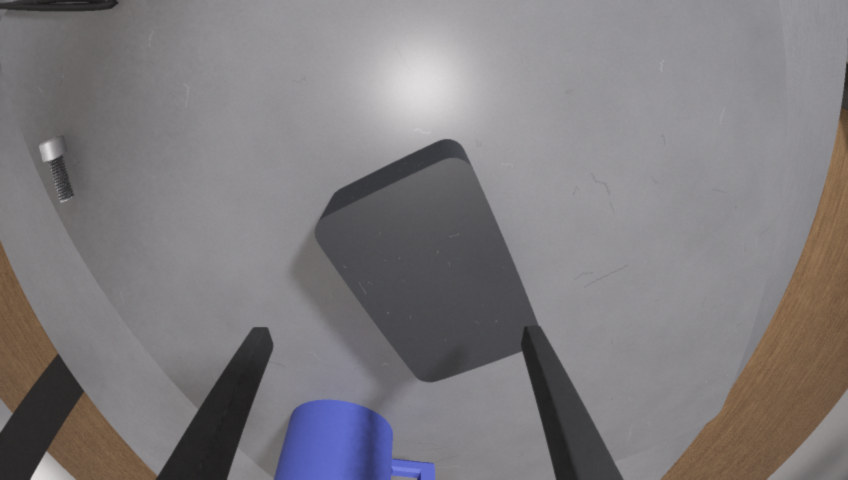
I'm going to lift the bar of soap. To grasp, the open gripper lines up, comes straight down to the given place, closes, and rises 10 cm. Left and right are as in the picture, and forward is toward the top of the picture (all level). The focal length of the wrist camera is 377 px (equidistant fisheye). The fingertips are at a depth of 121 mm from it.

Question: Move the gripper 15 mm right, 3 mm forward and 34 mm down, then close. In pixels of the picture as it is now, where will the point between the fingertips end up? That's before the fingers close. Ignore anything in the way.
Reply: (436, 276)

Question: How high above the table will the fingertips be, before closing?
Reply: 16 mm

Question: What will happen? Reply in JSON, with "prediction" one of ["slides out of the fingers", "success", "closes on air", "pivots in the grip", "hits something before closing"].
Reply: {"prediction": "success"}

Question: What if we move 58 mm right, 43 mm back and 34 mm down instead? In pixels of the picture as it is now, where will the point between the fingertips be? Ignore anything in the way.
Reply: (523, 352)

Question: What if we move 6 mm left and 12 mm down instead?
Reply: (378, 315)

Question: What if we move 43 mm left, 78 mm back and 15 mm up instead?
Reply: (309, 477)
